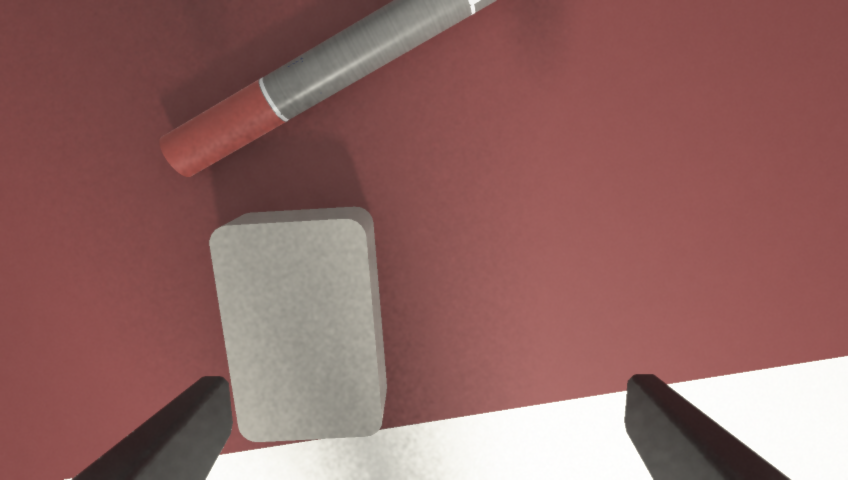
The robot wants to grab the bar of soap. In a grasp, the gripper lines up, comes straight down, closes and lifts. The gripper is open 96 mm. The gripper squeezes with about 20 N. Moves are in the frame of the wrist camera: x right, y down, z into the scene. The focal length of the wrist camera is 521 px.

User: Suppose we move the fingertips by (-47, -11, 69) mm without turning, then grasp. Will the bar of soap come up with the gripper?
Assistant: Yes.
